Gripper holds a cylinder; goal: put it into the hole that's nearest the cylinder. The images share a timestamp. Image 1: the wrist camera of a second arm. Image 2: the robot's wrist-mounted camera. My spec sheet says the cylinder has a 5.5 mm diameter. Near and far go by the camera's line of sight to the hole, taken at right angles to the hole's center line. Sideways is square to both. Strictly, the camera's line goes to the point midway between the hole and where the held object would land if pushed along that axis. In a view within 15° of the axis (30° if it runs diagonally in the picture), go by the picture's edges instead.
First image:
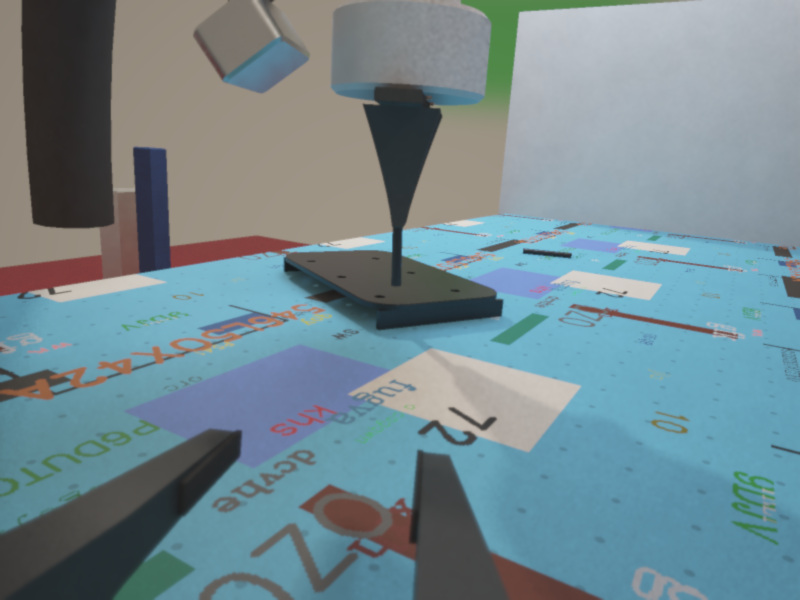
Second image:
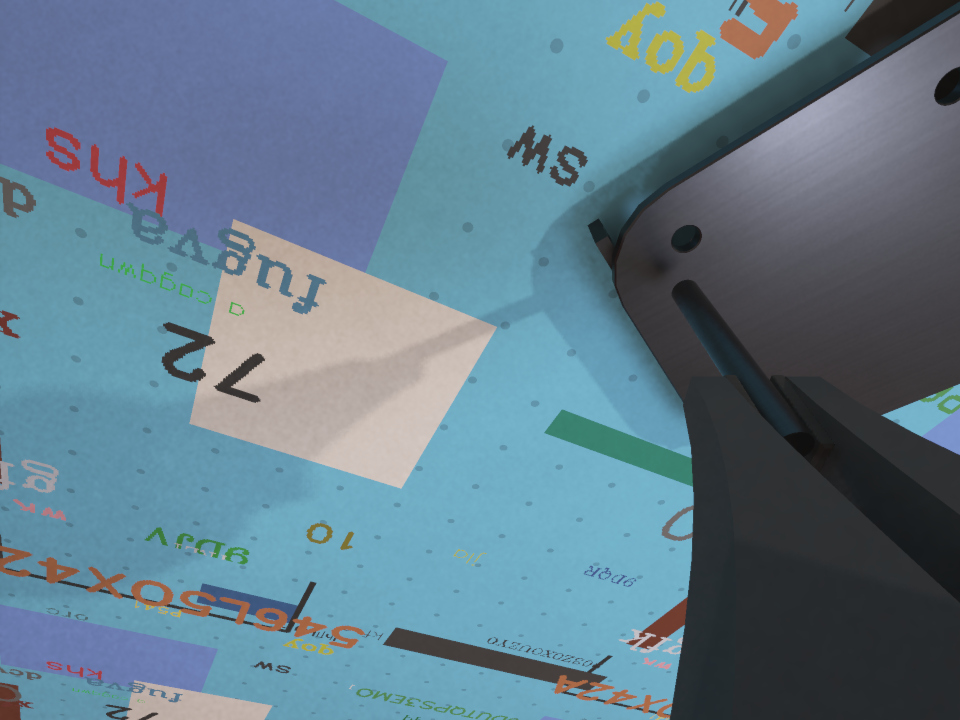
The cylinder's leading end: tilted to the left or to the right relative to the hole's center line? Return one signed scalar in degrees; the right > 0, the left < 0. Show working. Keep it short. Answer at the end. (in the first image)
Leading end at (396, 285)
20 mm back along its center line: (397, 248)
If it were straight, that would be at (398, 249)
The difference has a component of 1.3 px to the left
At about 1.87 px/mm, that's 1.3 / 1.87 = 0.7 mm
Its rear end leans asin(0.7 / 20) = 2° that way, so its leading end points to the right
Answer: 2

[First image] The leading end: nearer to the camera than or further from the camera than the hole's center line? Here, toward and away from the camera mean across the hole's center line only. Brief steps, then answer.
The first image: leading end at (396, 285), hole at (379, 296)
The second image: leading end at (684, 291), hole at (686, 239)
Let g be the gap along the axis, d the offset away from the first image's camera, and s the offset to the right in the first image
s ≈ 8.5 mm
In the first image it looks 6.6 mm out along the axis: 0.97 g + 0.25 d = 6.6
In the second image it looks -6.4 mm across the axis (right is positive): 0.79 d - 0.62 s = -6.4
Solving: g = 7.2 mm, d = -1.4 mm
Answer: Nearer

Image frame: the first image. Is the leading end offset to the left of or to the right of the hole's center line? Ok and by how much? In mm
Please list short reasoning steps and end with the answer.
Leading end at (396, 285), hole at (379, 296)
Gap along the axis ≈ 7.1 mm
Pushed straight in, it lands at (395, 298)
Its miss has a component of 15.6 px to the right
Scale that way ≈ 1.83 px/mm
Offset = 15.6 / 1.83 = 8.5 mm
Answer: Right, 8.5 mm

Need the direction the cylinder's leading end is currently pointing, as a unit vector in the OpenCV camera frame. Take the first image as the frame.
[-0.03, 0.97, 0.25]

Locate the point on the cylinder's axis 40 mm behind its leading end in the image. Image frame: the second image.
(770, 414)

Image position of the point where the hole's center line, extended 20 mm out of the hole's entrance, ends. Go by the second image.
(720, 284)

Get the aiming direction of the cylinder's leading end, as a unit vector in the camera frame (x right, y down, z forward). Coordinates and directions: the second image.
[0.00, -0.56, 0.83]

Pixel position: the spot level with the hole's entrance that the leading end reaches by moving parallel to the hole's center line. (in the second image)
(674, 275)

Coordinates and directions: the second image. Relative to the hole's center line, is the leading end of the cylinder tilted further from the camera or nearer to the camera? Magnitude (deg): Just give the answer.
Further, 2 degrees

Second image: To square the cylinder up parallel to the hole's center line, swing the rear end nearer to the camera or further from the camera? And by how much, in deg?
Further, 2 degrees

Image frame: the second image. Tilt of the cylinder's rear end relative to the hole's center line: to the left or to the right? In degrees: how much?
Right, 1 degree
